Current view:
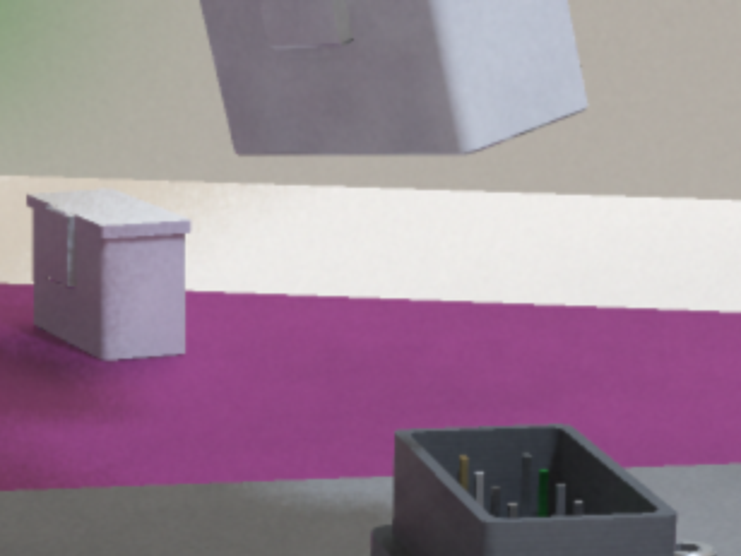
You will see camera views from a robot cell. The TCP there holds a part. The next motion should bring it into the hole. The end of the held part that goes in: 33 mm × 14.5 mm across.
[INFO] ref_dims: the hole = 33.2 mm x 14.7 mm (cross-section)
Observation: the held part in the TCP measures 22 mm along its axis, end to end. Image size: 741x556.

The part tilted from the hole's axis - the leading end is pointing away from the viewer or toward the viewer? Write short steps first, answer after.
If it were straight, the part would be seen about 82° from end-on
It's seen about 80° from end-on
Its upper end leans 82 - 80 = 2° toward the viewer, so its leading end points away from the viewer
Answer: Away
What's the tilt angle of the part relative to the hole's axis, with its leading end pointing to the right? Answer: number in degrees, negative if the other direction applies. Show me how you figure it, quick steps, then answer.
Leading end at (406, 133)
10 mm back along its center line: (382, 18)
If it were straight, that would be at (408, 15)
The difference has a component of 26.6 px to the left
At about 11.7 px/mm, that's 26.6 / 11.7 = 2.3 mm
Its upper end leans asin(2.3 / 10) = 13° that way, so its leading end points to the right
Answer: 13
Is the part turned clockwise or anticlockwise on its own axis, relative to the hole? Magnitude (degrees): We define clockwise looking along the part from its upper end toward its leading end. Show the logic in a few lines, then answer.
Across its leading end, its midline runs from (342, 156) to (468, 109)
Matched to the hole, that would run from (326, 154) to (486, 112)
So it's rolled about 27° anticlockwise
Answer: Anticlockwise, 27°
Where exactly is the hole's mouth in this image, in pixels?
(528, 470)
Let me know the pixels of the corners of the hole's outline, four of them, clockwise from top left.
(407, 432), (559, 426), (663, 512), (494, 519)
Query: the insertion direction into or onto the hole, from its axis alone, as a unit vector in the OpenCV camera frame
[0.00, 0.95, 0.31]
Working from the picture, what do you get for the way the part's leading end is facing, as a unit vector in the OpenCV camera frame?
[0.22, 0.92, 0.32]
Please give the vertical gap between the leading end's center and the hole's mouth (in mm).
29.7 mm
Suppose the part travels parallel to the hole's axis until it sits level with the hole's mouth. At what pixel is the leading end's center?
(399, 468)
